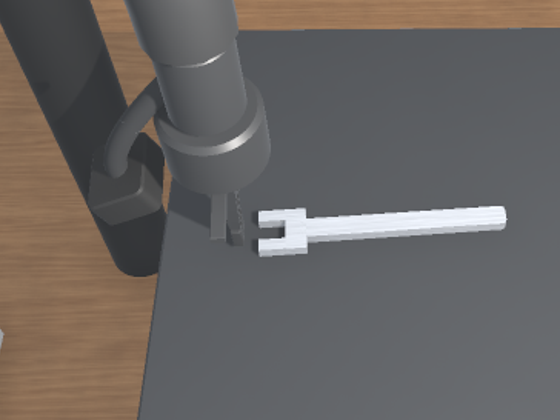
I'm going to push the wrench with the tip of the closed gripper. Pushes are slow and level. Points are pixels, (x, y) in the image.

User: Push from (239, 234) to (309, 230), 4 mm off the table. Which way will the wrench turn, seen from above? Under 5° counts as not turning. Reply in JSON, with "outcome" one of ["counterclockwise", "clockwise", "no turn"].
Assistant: {"outcome": "no turn"}
